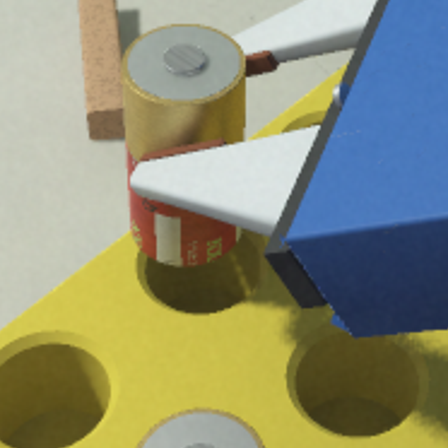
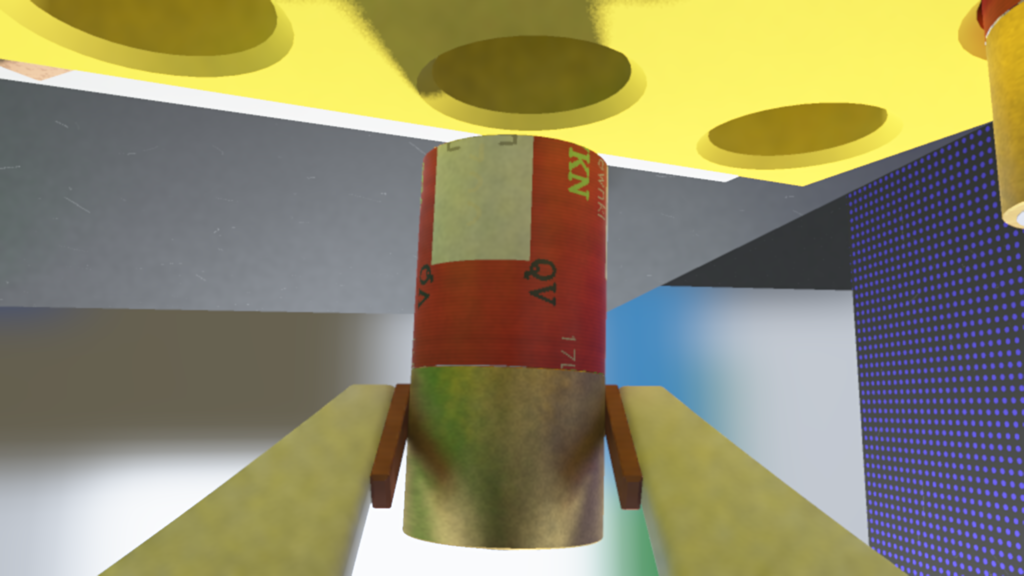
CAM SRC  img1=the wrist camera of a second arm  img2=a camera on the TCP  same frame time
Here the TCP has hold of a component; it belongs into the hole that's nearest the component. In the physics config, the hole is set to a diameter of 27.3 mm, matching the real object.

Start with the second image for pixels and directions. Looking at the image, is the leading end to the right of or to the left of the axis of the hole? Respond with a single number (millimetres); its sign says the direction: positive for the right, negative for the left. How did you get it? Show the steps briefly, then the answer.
Leading end at (515, 166), hole at (531, 90)
Gap along the axis ≈ 9.4 mm
Pushed straight in, it lands at (515, 102)
Its miss has a component of 15.7 px to the left
Scale that way ≈ 7.14 px/mm
Offset = 15.7 / 7.14 = 2.2 mm
=> -2.2
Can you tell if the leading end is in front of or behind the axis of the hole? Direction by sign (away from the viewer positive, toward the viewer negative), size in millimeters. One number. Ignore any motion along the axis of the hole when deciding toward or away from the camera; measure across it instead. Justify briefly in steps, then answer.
The second image: leading end at (515, 166), hole at (531, 90)
The first image: leading end at (187, 223), hole at (202, 261)
Let g be the gap along the axis, d the offset away from the second image's camera, and s the offset to the right in the second image
s ≈ -2.2 mm
In the second image it looks 10.4 mm out along the axis: 0.92 g + 0.4 d = 10.4
In the first image it looks -3.2 mm across the axis (right is positive): -0.92 d - 0.38 s = -3.2
Solving: g = 9.4 mm, d = 4.4 mm
=> 4.4
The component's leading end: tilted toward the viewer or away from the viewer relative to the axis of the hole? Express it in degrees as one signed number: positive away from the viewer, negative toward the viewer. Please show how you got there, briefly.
If it were straight, the component would be seen about 72° from end-on
It's seen about 71° from end-on
Its back end leans 72 - 71 = 1° toward the viewer, so its leading end points away from the viewer
=> 1
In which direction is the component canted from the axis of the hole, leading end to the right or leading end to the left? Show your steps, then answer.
Leading end at (515, 166)
50 mm back along its center line: (502, 534)
If it were straight, that would be at (513, 534)
The difference has a component of 11.1 px to the left
At about 7.67 px/mm, that's 11.1 / 7.67 = 1.4 mm
Its back end leans asin(1.4 / 50) = 2° that way, so its leading end points to the right
=> right
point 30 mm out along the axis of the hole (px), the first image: (198, 174)
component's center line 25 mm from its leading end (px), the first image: (185, 147)
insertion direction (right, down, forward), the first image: [-0.03, 0.76, 0.65]
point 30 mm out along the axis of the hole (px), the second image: (531, 307)
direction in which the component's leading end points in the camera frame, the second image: [0.03, -0.98, 0.17]
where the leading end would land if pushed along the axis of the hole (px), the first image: (188, 250)
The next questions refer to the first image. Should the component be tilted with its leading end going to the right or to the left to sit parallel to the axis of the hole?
right
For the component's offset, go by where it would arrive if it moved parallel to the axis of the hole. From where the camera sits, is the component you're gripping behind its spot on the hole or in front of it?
Behind
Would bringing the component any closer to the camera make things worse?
No
